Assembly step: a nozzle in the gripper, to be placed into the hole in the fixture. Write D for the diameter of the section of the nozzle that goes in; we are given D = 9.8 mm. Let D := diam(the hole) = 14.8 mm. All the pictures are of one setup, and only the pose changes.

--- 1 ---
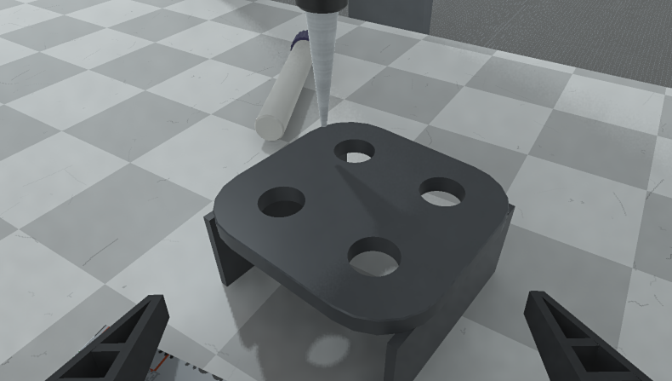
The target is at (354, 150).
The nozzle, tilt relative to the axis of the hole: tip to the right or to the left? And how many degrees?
1 degree left
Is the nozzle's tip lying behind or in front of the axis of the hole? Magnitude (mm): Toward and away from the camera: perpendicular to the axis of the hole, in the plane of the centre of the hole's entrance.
1.0 mm in front
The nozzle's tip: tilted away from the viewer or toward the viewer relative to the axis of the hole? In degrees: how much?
2 degrees toward

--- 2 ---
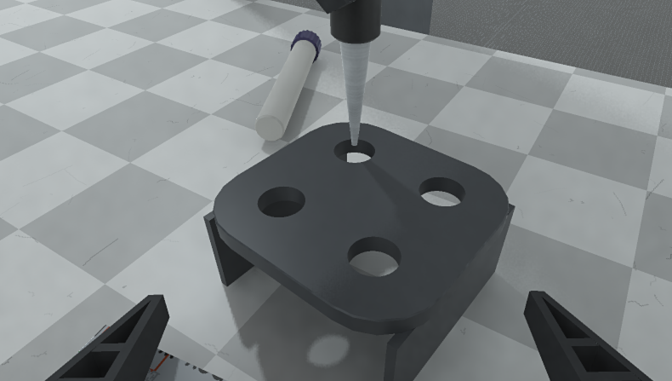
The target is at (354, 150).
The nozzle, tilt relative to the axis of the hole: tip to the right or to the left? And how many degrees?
0 degrees
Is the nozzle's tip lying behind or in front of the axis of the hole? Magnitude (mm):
0.0 mm
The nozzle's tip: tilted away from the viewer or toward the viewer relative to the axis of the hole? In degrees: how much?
0 degrees

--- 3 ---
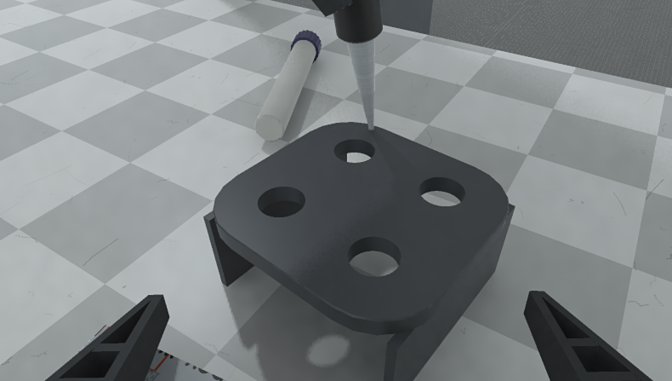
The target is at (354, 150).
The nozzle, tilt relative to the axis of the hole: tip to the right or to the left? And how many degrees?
7 degrees right
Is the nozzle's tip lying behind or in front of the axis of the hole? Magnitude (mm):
14.5 mm behind
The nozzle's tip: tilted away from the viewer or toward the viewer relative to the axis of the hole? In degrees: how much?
7 degrees away

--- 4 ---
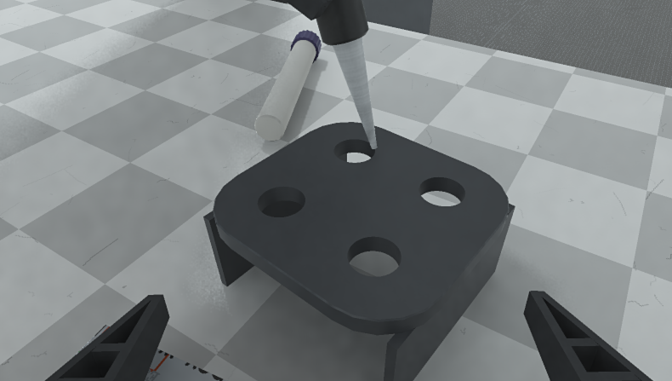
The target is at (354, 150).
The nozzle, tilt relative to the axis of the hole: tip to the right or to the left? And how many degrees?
15 degrees right
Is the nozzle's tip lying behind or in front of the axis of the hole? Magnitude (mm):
0.5 mm in front
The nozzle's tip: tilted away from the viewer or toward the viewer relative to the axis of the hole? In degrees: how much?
8 degrees toward

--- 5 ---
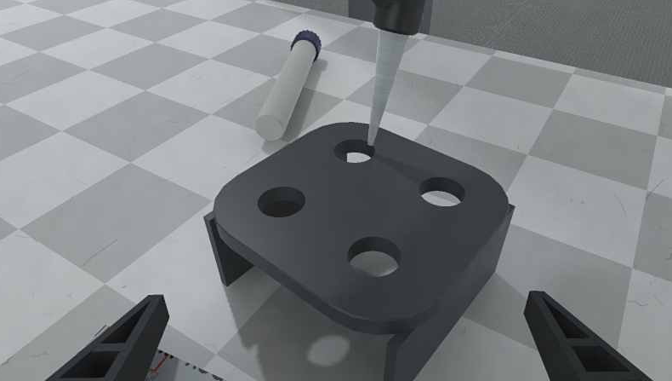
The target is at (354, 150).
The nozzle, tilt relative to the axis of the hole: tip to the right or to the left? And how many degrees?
10 degrees left
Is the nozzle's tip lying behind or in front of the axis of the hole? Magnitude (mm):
0.3 mm in front
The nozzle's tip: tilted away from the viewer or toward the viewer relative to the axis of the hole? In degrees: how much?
13 degrees toward

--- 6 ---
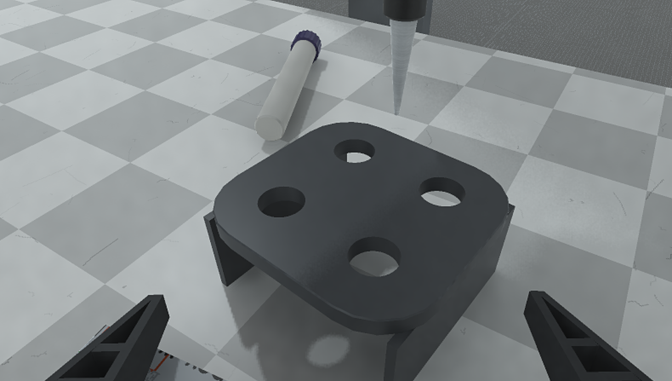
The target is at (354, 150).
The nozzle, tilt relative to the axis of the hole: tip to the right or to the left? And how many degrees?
0 degrees
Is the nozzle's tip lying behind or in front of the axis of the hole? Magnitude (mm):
26.5 mm behind
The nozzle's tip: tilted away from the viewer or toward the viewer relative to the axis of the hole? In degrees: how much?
0 degrees

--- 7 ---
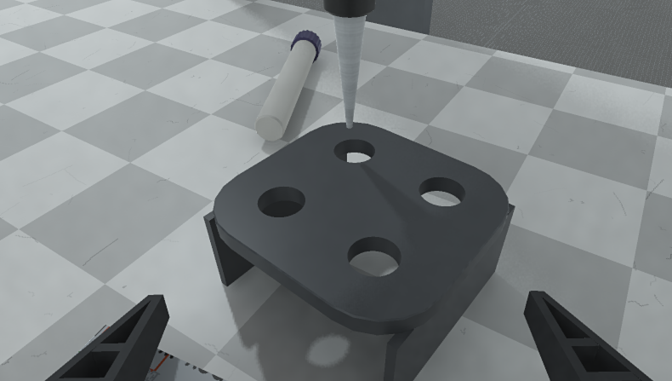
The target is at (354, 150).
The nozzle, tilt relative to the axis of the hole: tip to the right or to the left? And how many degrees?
0 degrees
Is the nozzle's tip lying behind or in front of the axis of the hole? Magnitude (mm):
1.0 mm in front
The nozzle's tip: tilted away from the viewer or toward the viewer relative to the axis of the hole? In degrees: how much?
0 degrees

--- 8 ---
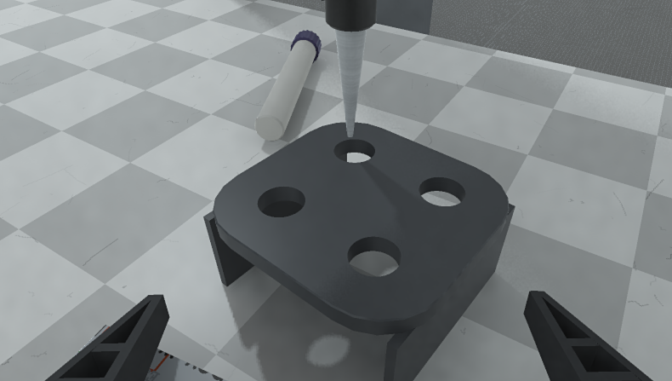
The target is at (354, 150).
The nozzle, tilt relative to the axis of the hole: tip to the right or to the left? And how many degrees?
0 degrees
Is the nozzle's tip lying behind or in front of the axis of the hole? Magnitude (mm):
0.6 mm behind
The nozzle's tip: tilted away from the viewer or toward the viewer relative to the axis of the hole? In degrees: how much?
0 degrees
